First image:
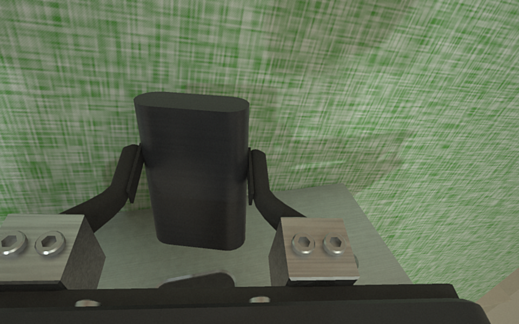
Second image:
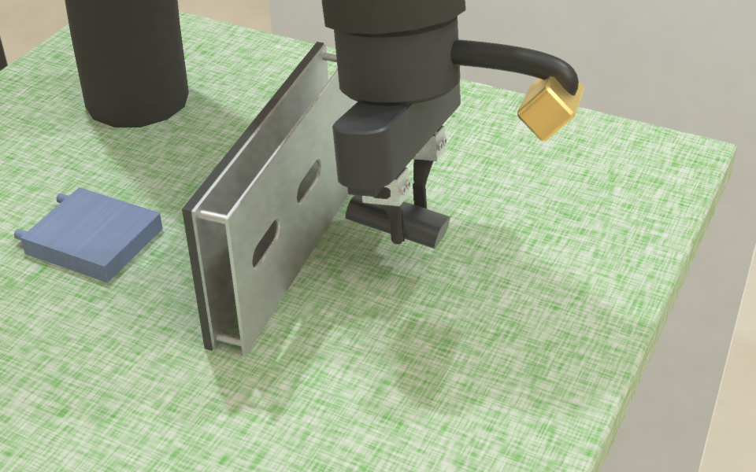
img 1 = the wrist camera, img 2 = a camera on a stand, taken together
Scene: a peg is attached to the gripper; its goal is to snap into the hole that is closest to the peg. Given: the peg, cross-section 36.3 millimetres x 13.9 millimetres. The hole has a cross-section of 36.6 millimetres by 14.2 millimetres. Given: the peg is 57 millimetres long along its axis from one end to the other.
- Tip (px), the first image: x=200, y=234
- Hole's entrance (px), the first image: x=195, y=289
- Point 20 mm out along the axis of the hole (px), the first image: x=193, y=265
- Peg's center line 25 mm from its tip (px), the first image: x=197, y=184
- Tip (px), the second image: x=354, y=203
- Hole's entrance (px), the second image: x=309, y=181
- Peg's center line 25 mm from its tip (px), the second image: x=393, y=216
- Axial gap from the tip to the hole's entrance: 31.5 mm
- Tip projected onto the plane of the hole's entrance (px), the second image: x=307, y=193
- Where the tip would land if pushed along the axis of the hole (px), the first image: x=202, y=276

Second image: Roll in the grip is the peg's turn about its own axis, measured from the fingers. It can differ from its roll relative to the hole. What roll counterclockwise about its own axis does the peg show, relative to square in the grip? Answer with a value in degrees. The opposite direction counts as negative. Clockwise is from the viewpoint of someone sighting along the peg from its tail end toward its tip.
-11.4

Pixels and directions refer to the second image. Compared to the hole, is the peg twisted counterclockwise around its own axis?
No

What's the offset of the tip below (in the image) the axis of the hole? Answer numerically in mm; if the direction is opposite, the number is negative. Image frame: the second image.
7.3

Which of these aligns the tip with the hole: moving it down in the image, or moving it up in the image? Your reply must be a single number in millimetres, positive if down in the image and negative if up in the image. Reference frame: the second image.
-7.3

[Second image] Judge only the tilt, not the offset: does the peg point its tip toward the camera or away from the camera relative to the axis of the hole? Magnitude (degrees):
5.8° toward

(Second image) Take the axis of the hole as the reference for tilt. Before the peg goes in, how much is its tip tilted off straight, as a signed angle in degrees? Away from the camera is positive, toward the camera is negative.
-5.8°

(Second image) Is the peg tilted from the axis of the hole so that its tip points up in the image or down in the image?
Up

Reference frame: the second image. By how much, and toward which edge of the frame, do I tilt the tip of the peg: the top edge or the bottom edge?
6.8° toward the bottom edge

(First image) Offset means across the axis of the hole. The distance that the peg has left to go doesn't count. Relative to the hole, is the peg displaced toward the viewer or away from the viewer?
Away from the viewer

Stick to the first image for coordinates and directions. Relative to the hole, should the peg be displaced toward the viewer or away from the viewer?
Toward the viewer

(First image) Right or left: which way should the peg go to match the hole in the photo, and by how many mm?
Left, 3.9 mm

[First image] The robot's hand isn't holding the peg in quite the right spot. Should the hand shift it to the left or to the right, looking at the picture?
It should shift it to the left.
